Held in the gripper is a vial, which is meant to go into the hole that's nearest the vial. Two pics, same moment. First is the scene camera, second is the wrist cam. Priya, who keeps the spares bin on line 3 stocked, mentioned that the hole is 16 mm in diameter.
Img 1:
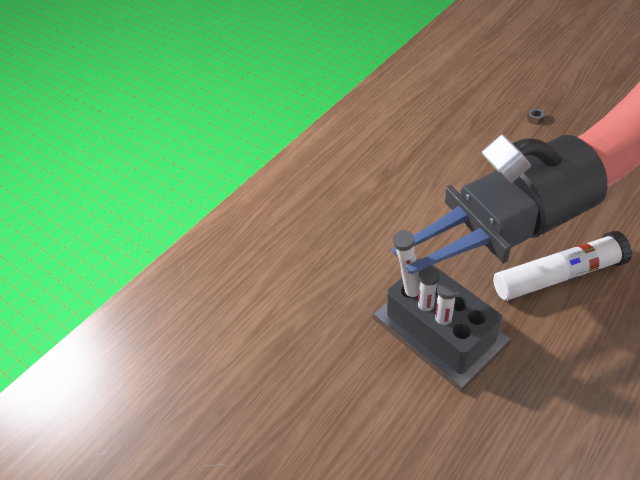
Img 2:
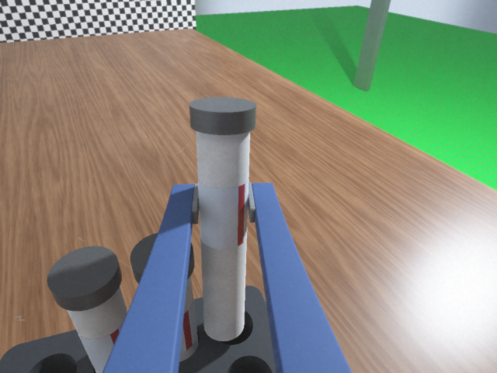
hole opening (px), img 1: (409, 290)
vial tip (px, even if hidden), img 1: (413, 290)
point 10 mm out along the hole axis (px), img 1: (409, 284)
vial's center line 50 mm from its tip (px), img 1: (407, 260)
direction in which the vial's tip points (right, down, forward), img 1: [0.20, 0.60, 0.77]
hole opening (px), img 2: (232, 324)
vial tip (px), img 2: (224, 326)
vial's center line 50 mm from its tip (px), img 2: (223, 209)
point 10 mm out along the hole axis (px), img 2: (232, 309)
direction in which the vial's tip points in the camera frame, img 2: [-0.03, 0.90, 0.44]
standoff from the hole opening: 3 mm
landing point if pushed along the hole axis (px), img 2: (224, 330)
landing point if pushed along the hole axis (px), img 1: (413, 292)
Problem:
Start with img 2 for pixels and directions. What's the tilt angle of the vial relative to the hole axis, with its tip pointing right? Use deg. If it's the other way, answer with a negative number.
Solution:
-1
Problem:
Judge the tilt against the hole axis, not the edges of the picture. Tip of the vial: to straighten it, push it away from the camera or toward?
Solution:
Away
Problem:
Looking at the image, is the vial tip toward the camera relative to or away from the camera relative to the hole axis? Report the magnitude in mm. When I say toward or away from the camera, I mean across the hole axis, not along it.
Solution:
toward, 2 mm
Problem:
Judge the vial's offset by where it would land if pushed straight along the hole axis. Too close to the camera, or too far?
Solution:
Too close.
